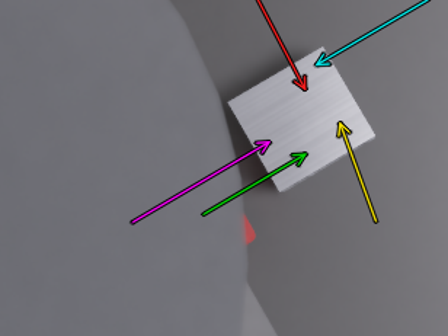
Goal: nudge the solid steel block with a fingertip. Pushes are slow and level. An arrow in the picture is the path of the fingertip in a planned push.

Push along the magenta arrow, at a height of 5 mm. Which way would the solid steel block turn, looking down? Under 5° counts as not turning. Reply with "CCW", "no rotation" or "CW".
no rotation
